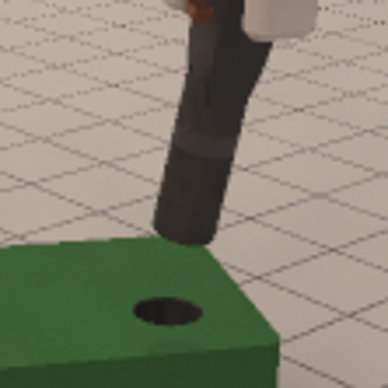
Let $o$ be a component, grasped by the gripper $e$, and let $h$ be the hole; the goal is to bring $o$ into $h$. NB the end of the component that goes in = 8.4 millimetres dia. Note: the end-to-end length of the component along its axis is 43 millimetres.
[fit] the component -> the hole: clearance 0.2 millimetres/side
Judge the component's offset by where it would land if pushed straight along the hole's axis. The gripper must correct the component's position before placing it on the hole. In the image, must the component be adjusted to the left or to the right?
To the left
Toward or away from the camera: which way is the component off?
Toward the camera
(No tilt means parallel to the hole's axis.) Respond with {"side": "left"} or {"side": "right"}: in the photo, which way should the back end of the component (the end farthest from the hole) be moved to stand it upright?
{"side": "left"}
